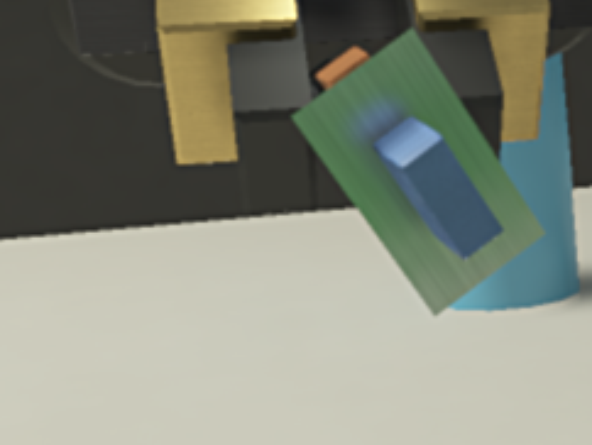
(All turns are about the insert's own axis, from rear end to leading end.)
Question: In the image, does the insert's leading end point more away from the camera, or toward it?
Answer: Toward
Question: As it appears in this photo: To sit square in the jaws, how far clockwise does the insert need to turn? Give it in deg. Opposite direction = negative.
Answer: +31
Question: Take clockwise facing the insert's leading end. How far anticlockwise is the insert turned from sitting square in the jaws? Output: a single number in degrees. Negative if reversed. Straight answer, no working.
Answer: +31
